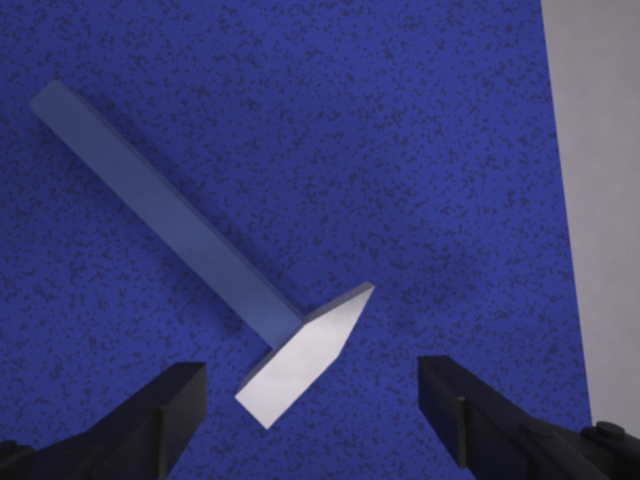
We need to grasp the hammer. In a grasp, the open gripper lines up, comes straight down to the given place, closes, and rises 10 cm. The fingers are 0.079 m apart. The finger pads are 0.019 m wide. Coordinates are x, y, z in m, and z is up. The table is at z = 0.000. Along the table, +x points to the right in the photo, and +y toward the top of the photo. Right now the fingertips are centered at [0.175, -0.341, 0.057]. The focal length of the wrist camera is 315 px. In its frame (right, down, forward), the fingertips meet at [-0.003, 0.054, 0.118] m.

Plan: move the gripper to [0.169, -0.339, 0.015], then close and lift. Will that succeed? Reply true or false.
true
